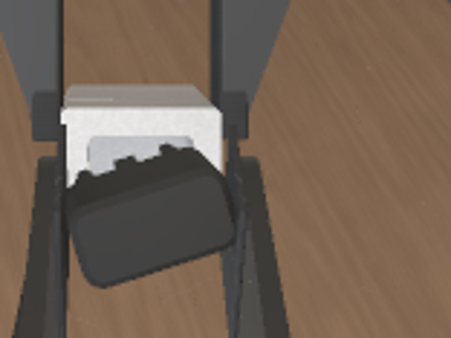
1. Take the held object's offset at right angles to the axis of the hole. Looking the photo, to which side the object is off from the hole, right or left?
Left

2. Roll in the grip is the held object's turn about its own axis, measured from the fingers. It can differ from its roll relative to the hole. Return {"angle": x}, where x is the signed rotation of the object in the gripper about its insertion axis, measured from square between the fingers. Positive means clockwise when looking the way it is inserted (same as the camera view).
{"angle": -17}

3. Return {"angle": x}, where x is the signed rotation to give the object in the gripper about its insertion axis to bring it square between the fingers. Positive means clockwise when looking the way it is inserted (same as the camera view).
{"angle": 17}

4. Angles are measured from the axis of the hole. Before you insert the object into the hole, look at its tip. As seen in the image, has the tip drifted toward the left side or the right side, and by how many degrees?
The left side, 3 degrees

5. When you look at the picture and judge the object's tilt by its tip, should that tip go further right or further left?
The tip should go further right.

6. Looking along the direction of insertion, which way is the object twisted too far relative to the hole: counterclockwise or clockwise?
counterclockwise

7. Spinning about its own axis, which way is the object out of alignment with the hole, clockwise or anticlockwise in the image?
It's out anticlockwise.
